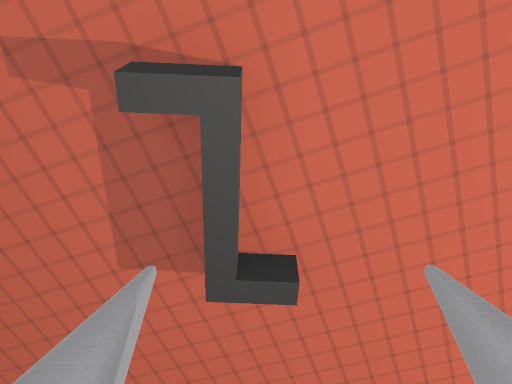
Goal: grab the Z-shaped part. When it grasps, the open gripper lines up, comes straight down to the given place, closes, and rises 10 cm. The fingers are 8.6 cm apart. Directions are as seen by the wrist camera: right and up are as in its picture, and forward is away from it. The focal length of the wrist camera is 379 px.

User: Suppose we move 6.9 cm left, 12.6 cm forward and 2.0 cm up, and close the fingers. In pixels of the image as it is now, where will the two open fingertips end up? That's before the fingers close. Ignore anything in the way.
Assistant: (101, 199) and (232, 198)

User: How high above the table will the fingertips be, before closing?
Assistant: 1.6 cm

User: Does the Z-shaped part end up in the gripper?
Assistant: No
